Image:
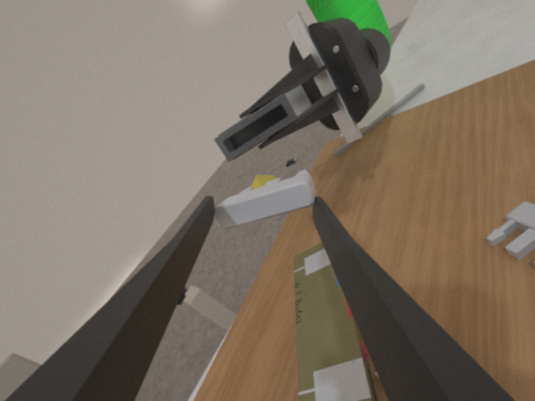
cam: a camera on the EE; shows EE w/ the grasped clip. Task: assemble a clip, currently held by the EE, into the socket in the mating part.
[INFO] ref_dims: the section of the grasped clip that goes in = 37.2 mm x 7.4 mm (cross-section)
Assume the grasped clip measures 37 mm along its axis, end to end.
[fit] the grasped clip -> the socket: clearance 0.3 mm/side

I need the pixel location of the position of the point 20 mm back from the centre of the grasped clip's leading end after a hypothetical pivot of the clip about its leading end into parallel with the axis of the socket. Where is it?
(277, 197)
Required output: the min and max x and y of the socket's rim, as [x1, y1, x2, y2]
[222, 102, 289, 154]
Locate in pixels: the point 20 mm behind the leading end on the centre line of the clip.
(269, 196)
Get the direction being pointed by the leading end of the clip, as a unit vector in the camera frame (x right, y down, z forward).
[0.21, -0.28, 0.94]
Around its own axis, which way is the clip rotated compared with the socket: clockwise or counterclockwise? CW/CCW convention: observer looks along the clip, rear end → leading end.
Clockwise
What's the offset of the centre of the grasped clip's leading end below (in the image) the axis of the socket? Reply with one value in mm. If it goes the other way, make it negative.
28.0
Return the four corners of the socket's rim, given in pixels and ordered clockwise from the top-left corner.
(222, 141), (281, 102), (289, 116), (230, 154)
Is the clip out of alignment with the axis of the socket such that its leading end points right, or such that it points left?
Right
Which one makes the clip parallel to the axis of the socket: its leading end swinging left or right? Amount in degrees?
10° left
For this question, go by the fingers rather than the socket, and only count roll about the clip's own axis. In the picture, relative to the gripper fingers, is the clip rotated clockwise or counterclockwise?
It's rotated counterclockwise.
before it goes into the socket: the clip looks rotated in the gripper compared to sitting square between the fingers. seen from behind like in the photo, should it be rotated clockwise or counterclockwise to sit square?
clockwise
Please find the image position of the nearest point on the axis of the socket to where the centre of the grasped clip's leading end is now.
(253, 130)
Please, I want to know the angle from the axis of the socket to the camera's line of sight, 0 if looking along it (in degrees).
5
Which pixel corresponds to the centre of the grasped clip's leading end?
(277, 185)
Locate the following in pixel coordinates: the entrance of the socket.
(255, 129)
